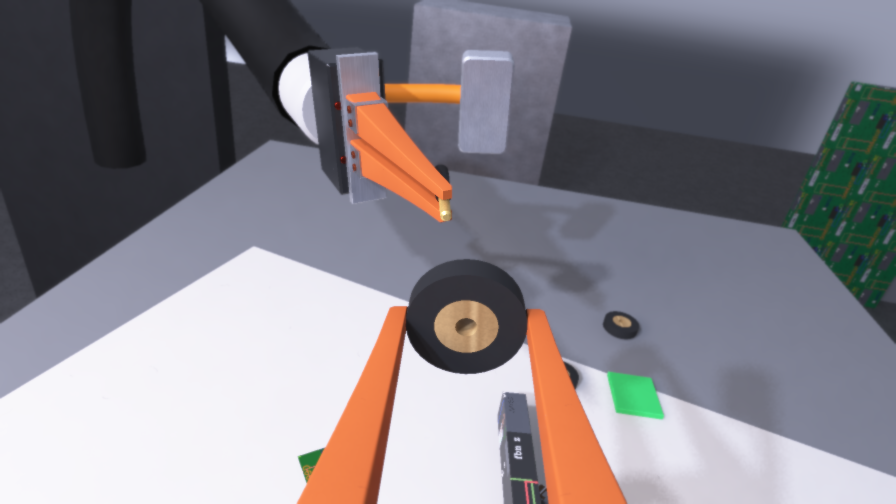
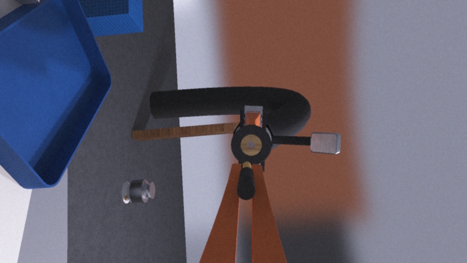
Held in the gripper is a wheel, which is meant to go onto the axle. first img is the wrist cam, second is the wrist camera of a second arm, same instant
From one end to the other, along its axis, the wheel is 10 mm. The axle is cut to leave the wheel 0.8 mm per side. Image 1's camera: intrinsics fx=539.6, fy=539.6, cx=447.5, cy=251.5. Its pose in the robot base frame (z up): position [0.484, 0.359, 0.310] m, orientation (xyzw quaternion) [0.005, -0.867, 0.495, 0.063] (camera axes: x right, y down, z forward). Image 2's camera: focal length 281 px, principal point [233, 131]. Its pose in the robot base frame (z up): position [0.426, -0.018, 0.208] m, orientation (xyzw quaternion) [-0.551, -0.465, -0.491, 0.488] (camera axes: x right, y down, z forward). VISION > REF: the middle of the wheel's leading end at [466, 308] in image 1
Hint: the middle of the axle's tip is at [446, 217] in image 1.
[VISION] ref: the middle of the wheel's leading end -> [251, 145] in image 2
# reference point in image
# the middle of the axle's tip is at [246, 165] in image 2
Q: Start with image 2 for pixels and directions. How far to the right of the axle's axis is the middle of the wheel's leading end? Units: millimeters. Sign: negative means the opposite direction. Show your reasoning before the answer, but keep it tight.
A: Leading end at [251, 145], axle at [246, 165]
Gap along the axis ≈ 71.2 mm
Pushed straight on, it lands at [252, 161]
Its miss has a component of 5.2 px to the right
Scale that way ≈ 1.61 px/mm
Offset = 5.2 / 1.61 = 3.2 mm
So: 3.2
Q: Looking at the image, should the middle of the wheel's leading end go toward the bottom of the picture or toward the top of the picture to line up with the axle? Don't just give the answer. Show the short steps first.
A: Leading end at [251, 145], axle at [246, 165]
Gap along the axis ≈ 71.2 mm
Pushed straight on, it lands at [252, 161]
Its miss has a component of 3.9 px toward the top of the picture
Scale that way ≈ 1.59 px/mm
Offset = 3.9 / 1.59 = 2.5 mm
So: Down
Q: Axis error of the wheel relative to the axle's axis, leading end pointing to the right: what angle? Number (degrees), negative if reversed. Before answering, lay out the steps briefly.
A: Leading end at [251, 145]
10 mm back along its center line: [251, 144]
If it were straight, that would be at [251, 143]
The difference has a component of 0.2 px to the right
At about 1.1 px/mm, that's 0.2 / 1.1 = 0.2 mm
Its tail end leans asin(0.2 / 10) = 1° that way, so its leading end points to the left
So: -1
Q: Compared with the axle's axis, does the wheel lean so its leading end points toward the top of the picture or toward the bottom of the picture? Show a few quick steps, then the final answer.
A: Leading end at [251, 145]
10 mm back along its center line: [251, 144]
If it were straight, that would be at [251, 143]
The difference has a component of 1.1 px toward the bottom of the picture
At about 1.09 px/mm, that's 1.1 / 1.09 = 1.0 mm
Its tail end leans asin(1.0 / 10) = 6° that way, so its leading end points toward the top of the picture
So: Up
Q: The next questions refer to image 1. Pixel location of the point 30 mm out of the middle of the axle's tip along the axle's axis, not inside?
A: [450, 251]
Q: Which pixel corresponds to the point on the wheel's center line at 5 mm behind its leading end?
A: [466, 317]
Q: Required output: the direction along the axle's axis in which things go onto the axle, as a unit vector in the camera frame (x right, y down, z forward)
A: [-0.06, -0.49, 0.87]
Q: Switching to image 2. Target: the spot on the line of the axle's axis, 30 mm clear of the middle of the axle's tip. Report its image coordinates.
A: [247, 156]
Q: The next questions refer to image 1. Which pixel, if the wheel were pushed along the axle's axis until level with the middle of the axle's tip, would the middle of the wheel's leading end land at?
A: [452, 210]
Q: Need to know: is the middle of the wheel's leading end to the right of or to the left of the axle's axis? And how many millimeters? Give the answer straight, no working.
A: Right, 2.9 mm
